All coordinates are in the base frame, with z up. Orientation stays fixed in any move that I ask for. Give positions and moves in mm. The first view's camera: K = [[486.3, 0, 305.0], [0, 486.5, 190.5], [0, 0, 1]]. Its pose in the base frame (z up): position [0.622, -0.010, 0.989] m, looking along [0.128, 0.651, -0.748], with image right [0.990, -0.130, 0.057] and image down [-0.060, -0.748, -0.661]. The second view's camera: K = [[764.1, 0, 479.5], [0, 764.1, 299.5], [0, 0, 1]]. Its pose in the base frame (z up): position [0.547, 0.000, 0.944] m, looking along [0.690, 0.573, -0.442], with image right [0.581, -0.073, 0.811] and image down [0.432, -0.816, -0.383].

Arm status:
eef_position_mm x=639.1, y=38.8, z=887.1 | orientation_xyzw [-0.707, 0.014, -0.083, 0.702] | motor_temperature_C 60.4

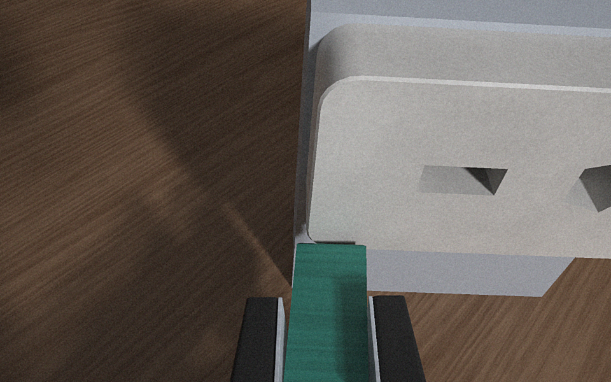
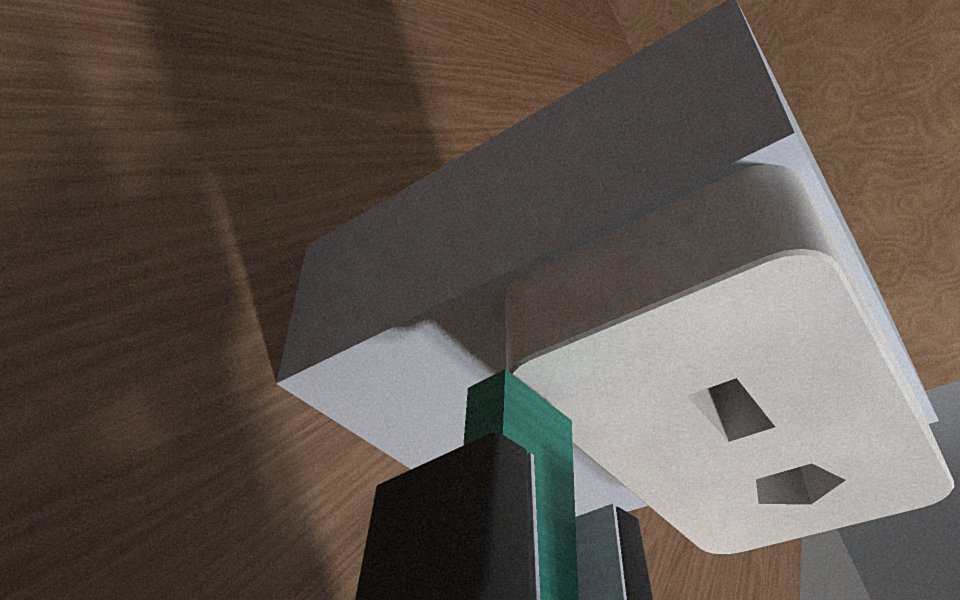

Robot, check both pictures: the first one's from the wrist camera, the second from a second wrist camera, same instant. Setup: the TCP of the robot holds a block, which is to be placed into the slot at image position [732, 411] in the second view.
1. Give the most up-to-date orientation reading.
[-0.707, 0.014, -0.083, 0.702]
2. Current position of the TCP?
x=639.1, y=38.8, z=887.1
